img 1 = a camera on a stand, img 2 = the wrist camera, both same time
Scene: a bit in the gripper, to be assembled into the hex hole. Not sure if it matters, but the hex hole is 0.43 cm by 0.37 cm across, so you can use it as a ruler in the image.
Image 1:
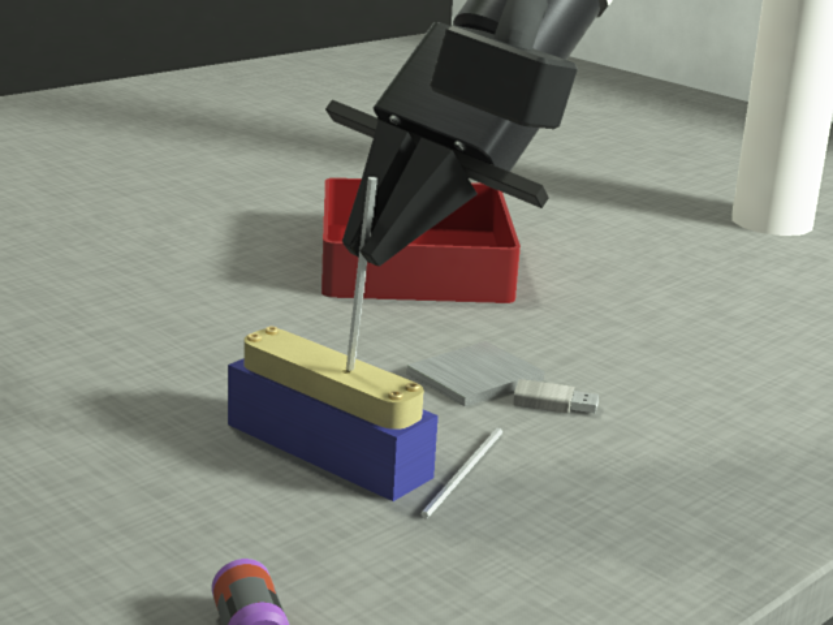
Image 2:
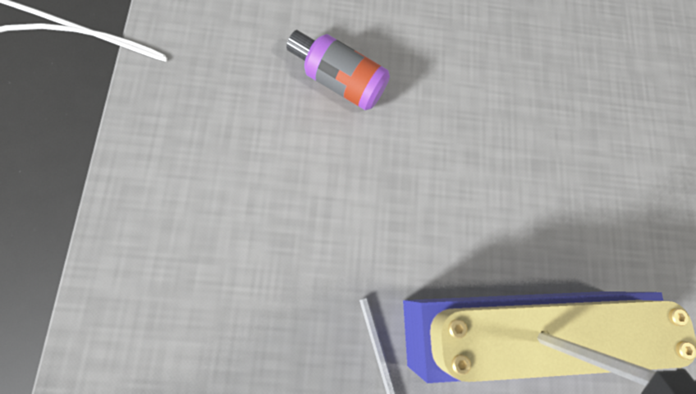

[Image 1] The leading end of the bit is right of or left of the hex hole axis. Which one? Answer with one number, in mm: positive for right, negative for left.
1.6
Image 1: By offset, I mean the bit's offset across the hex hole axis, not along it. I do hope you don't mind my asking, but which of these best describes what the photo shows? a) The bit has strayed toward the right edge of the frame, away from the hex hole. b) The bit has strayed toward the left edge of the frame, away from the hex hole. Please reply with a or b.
a
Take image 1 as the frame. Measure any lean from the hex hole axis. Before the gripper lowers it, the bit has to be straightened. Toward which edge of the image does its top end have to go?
Left
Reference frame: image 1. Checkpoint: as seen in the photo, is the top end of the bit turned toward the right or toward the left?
right
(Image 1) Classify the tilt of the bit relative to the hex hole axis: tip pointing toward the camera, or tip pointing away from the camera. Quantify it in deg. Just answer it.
Toward, 2°
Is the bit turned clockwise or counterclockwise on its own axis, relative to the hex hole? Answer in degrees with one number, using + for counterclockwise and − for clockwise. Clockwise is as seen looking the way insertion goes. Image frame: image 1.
-1
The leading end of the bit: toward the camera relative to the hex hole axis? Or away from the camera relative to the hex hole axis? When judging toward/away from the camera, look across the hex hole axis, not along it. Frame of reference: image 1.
Toward
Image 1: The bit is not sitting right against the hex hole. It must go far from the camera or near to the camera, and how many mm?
Far from the camera, by 1.2 mm.
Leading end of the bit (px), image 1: [349, 369]
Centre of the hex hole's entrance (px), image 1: [345, 371]
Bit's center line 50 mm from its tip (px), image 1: [363, 256]
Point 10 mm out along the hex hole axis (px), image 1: [346, 349]
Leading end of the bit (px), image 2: [542, 337]
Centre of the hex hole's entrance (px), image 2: [545, 336]
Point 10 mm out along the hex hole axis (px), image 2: [563, 340]
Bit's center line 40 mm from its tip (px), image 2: [641, 375]
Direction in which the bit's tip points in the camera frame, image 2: [-0.07, 0.15, 0.99]
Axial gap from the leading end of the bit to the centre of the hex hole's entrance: 1.6 mm
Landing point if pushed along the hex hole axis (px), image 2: [539, 337]
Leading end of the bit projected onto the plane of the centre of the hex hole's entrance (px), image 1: [349, 372]
